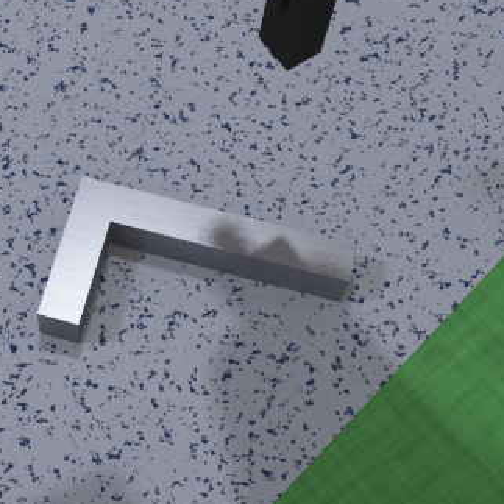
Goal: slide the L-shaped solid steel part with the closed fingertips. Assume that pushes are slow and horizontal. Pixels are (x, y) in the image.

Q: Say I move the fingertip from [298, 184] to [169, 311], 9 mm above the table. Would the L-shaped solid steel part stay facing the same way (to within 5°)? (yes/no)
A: no
